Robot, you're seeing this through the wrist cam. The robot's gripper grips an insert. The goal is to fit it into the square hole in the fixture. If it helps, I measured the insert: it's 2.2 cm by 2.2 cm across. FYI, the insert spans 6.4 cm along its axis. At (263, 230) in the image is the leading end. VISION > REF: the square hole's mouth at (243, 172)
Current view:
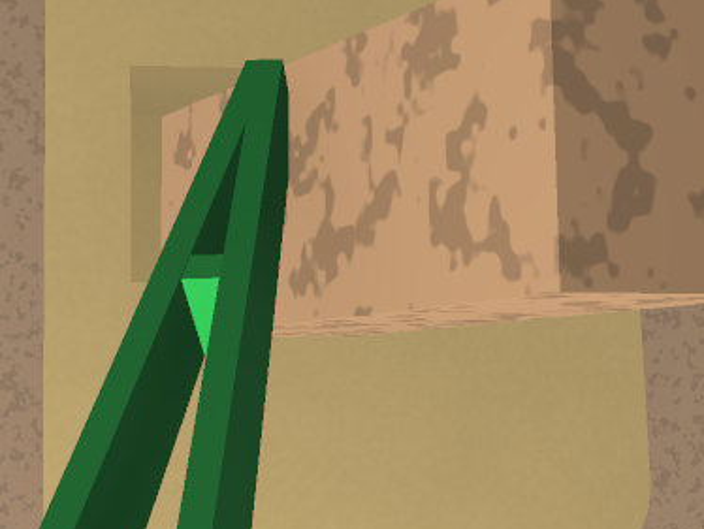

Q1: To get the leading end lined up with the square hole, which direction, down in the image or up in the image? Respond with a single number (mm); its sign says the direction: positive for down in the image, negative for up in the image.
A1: -9

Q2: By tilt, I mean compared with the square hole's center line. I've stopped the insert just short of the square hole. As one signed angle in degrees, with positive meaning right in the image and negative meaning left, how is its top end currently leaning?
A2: 20°

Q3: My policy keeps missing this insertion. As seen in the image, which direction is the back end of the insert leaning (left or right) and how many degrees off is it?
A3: Right, 20 degrees

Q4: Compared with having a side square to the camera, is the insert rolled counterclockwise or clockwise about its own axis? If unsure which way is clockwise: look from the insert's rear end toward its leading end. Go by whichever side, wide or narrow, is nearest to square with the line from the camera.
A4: Clockwise

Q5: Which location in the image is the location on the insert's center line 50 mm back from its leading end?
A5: (559, 161)

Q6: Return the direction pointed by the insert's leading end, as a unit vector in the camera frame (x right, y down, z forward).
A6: [-0.64, 0.15, 0.76]

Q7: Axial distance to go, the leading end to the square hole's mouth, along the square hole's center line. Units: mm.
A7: Hard to tell from nearly end-on: about 11 to 29 mm. A side view would settle it.

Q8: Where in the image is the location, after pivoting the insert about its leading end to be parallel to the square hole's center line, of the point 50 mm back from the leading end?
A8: (341, 151)

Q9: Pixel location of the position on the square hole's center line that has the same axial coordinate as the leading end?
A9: (258, 147)

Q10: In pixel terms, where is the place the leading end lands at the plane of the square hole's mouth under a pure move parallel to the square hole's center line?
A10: (248, 246)
